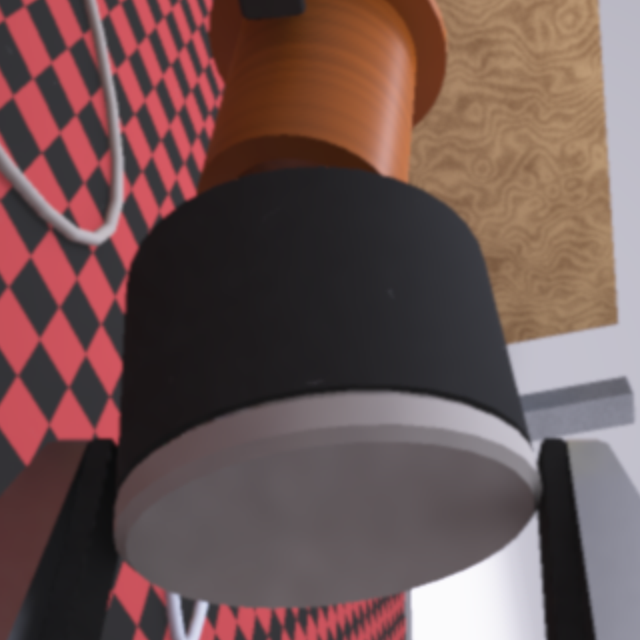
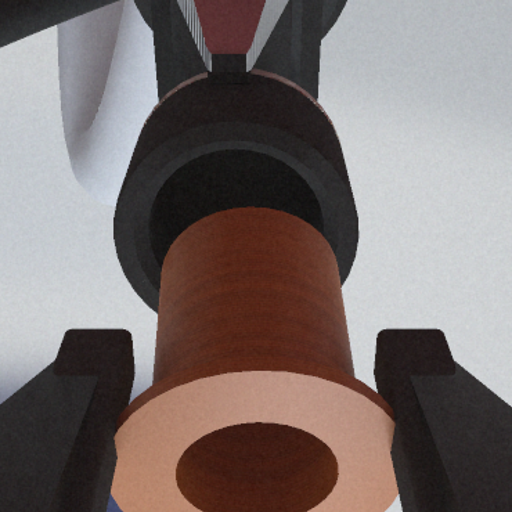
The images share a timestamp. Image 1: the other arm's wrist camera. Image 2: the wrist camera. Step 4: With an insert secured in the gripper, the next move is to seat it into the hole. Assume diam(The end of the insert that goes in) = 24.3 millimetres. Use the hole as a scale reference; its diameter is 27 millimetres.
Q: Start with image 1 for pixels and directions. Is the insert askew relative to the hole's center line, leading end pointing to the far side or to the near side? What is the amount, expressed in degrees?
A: 0.8° to the near side

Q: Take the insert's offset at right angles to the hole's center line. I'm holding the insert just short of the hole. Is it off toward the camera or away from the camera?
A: It's off away from the camera.

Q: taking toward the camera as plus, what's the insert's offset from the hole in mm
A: -2.2 mm

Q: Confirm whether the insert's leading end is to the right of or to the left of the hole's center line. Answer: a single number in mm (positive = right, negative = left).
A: -0.4

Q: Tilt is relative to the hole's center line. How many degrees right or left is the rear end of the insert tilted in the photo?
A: 11.0° right.

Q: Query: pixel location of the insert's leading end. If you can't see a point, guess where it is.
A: (301, 218)

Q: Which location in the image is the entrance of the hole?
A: (313, 299)

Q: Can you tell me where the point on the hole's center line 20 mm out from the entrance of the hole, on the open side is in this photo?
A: (299, 169)

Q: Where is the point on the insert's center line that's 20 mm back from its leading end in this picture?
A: (320, 109)

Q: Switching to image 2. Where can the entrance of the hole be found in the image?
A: (236, 238)

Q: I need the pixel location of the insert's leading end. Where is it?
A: (250, 280)

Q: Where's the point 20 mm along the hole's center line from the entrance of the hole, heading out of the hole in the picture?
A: (233, 305)

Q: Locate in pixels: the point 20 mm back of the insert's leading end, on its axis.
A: (253, 386)

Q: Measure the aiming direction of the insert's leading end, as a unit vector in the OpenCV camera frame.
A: [-0.03, -0.68, 0.73]

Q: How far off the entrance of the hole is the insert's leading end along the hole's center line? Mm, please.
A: 14.1 mm

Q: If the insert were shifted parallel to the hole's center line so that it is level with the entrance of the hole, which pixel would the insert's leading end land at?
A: (250, 235)

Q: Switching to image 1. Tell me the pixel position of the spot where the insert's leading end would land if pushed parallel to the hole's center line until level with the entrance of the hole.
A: (311, 312)

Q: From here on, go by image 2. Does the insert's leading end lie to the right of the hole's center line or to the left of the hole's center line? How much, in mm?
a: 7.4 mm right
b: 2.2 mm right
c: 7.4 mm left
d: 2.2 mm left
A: b

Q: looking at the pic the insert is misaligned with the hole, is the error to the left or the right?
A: to the right
